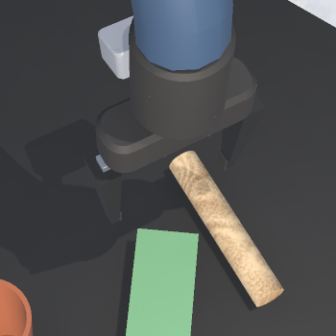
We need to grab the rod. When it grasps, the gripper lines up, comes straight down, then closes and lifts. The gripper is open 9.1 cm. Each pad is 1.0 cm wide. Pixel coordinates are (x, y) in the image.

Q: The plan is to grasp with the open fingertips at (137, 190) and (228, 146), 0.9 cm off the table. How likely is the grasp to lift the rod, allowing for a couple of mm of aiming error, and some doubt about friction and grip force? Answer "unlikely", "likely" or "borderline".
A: likely
